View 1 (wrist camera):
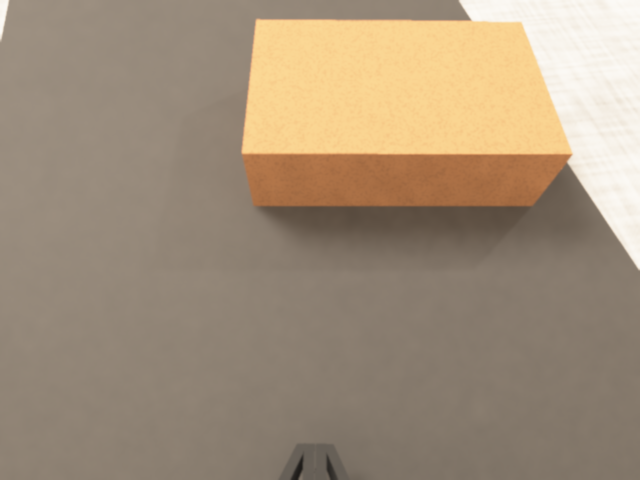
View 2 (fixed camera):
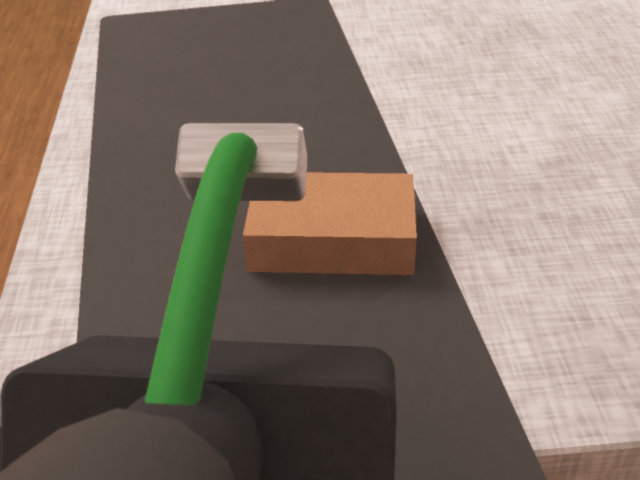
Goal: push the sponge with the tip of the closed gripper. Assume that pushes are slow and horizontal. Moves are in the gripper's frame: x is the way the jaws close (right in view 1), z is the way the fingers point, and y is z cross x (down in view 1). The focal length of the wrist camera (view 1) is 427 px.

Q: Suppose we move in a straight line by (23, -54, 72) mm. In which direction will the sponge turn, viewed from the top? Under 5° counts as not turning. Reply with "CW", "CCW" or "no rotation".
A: no rotation

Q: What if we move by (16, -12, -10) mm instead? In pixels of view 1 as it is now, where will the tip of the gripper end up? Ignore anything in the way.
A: (396, 455)

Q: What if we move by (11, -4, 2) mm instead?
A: (362, 432)
